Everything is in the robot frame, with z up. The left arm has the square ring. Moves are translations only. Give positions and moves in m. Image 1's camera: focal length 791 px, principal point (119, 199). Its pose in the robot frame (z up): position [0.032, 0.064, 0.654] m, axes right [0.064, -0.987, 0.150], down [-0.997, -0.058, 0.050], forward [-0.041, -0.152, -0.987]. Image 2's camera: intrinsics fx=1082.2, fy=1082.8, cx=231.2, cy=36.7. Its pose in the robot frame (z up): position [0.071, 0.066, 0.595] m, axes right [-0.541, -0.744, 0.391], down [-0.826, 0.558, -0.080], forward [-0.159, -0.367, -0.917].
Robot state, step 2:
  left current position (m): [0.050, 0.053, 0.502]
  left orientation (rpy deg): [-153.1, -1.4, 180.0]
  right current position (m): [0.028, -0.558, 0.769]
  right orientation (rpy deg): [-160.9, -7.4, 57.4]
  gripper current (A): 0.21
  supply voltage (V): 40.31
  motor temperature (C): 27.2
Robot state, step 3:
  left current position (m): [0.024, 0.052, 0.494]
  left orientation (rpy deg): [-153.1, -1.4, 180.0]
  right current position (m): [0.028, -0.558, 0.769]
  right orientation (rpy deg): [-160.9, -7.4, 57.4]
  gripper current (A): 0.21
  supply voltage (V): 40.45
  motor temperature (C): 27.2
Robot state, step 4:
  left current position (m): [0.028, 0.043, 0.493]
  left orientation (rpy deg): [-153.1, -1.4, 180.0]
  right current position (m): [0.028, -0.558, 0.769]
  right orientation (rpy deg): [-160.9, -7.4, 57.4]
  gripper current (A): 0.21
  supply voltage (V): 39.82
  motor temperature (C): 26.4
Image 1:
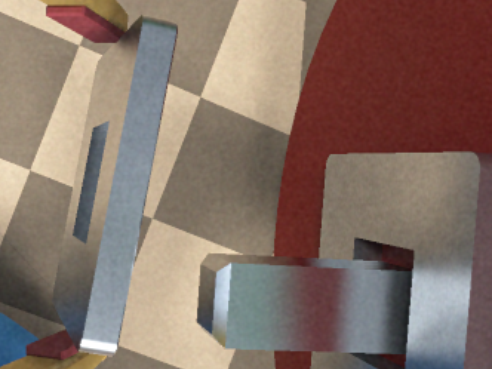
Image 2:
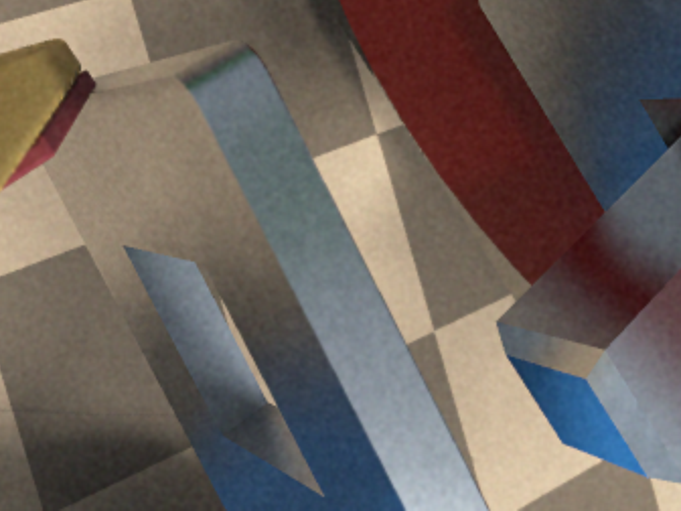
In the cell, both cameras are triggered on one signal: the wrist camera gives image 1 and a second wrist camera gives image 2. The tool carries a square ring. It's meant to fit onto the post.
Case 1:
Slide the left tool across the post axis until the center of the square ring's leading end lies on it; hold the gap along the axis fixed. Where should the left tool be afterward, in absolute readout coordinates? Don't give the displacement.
[0.009, 0.043, 0.511]
